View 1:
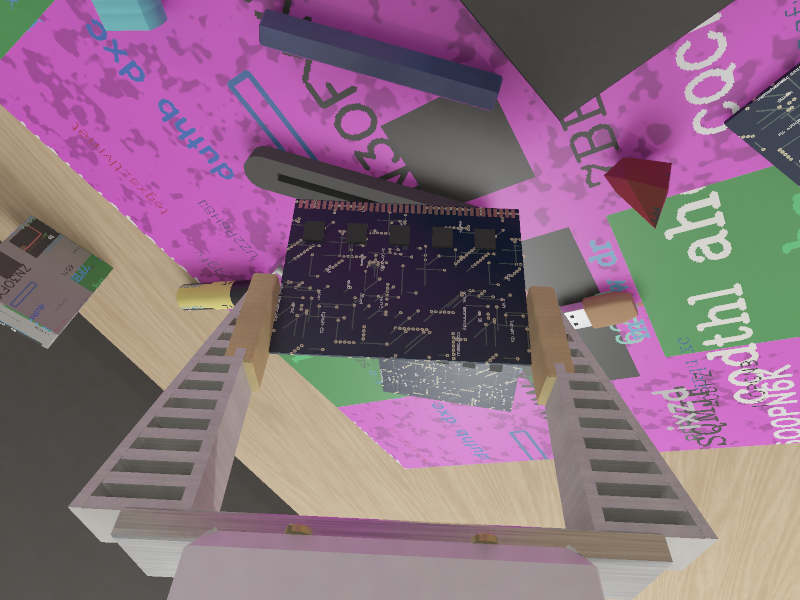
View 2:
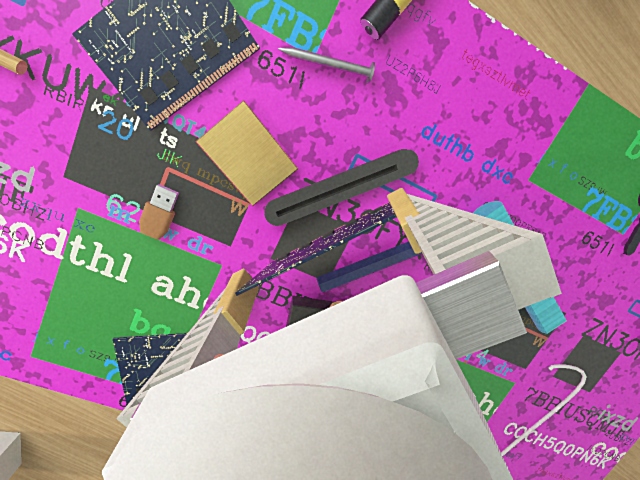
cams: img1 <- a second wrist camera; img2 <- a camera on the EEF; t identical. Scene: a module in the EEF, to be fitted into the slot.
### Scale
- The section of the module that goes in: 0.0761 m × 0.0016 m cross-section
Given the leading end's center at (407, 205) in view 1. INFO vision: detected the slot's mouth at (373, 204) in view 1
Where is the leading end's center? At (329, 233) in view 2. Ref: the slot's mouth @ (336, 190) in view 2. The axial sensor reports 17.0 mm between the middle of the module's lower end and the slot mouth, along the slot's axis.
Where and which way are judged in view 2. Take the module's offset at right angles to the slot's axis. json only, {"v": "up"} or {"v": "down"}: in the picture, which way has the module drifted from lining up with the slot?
{"v": "down"}
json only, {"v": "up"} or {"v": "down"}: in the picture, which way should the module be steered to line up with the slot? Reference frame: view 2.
{"v": "up"}
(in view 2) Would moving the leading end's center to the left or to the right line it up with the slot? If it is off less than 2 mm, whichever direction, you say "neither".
Right
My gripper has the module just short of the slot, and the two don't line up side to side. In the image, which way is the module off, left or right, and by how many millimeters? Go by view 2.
Left, 6.4 mm
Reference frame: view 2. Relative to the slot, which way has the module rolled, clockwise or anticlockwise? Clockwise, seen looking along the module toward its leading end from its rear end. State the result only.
Anticlockwise
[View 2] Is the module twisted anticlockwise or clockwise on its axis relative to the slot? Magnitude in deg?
Anticlockwise, 7.7 degrees
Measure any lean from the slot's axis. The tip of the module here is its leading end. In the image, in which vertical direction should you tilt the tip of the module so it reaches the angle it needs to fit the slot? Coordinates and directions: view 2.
Up
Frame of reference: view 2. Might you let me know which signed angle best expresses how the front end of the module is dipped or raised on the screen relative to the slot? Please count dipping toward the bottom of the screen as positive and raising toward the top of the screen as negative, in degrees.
+5.8°
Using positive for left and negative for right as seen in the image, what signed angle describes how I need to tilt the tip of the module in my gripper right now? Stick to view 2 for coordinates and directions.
14.9°
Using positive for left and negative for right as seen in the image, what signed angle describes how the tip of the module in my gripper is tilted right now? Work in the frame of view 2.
-14.9°
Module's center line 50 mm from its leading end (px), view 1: (400, 337)
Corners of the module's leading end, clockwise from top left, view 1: (300, 198), (513, 208), (512, 211), (301, 201)
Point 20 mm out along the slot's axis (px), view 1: (359, 237)
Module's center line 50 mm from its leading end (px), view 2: (313, 253)
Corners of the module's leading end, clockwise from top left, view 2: (275, 259), (386, 203), (388, 205), (276, 262)
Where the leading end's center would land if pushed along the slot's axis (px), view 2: (325, 226)
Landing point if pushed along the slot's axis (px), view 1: (416, 176)
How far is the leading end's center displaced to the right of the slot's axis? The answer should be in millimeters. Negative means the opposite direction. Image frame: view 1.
+11.6
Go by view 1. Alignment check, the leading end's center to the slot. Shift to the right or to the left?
Left
